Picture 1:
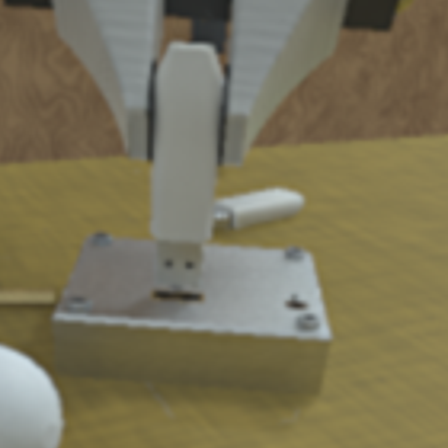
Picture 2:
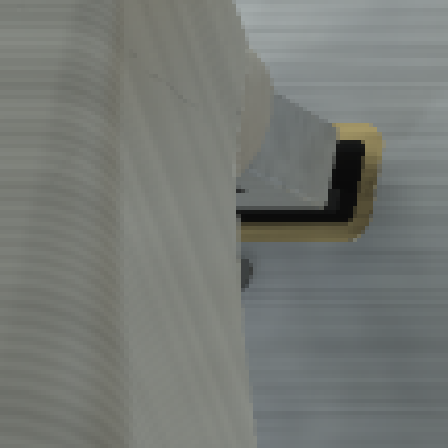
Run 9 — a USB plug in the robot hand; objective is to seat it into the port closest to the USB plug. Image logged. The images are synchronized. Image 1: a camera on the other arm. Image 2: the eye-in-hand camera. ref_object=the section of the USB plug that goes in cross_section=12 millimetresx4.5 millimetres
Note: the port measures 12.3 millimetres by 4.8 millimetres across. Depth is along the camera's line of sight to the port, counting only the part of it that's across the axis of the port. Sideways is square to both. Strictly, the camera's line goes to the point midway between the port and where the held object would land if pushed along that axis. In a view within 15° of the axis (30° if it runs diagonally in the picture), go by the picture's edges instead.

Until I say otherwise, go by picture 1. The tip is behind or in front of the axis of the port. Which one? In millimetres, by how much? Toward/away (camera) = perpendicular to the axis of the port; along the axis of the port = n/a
0 mm
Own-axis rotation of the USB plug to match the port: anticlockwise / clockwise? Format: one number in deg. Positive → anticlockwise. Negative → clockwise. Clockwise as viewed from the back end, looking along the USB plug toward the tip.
0
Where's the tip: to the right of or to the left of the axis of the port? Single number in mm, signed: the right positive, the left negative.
0
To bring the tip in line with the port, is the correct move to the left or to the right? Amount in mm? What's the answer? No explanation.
0 mm
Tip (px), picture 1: x=178, y=283
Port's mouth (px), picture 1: x=177, y=296
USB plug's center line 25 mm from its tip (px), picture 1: x=183, y=180
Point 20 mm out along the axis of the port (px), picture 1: x=182, y=217
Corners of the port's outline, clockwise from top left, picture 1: x=154, y=290, x=201, y=294, x=200, y=301, x=153, y=298
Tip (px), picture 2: x=226, y=168
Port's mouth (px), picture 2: x=252, y=182
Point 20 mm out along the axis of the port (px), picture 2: x=77, y=100
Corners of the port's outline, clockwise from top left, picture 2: x=154, y=140, x=367, y=140, x=352, y=224, x=135, y=225
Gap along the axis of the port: 4 mm
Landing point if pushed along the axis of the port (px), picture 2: x=252, y=180
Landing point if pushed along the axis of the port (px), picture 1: x=177, y=296
